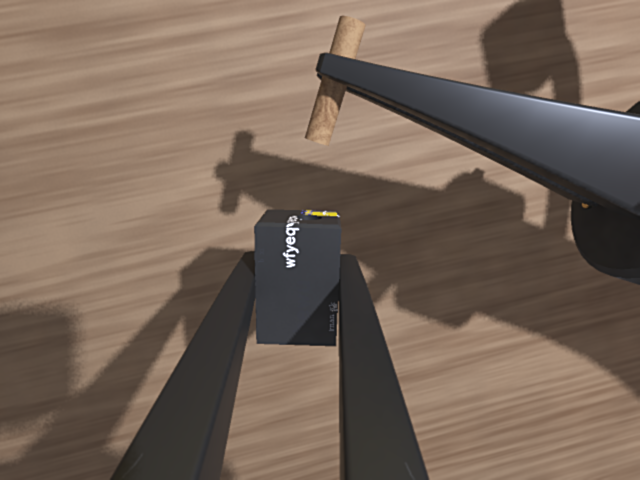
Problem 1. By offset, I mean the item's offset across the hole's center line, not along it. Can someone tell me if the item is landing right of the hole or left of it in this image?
It's landing right of it.
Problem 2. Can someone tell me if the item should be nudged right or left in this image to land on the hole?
It should be nudged left.
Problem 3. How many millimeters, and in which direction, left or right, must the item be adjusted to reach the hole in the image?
2 mm, left
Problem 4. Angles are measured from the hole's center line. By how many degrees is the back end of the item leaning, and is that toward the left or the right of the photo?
16°, toward the right.
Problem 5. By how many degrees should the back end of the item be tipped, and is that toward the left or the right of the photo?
16°, toward the left.
